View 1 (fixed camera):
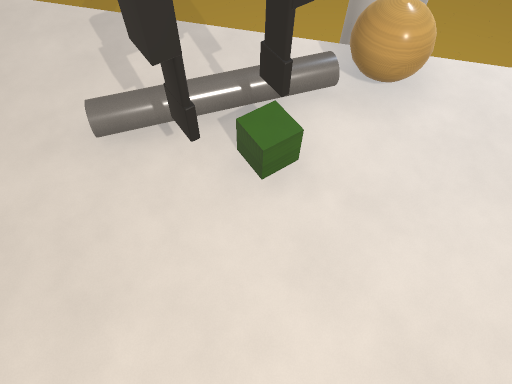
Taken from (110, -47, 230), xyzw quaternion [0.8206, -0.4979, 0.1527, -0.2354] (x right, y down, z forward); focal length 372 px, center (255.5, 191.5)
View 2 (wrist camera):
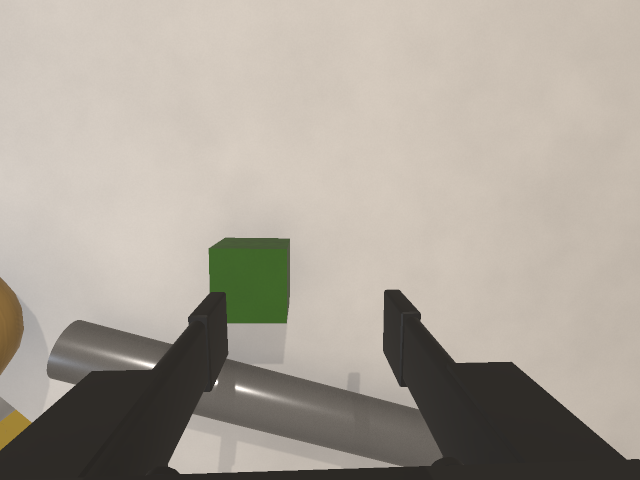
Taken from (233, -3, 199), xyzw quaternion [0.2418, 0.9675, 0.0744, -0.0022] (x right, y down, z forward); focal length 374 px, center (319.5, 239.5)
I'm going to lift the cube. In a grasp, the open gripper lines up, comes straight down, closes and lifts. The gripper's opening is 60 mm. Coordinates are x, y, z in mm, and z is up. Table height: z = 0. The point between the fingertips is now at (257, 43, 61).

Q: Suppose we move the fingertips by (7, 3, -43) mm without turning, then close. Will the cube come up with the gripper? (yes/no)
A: no

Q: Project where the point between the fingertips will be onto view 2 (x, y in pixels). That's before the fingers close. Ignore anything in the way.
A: (296, 303)

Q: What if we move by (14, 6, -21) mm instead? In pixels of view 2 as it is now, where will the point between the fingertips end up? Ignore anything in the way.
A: (284, 331)

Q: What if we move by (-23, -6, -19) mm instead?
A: (346, 269)
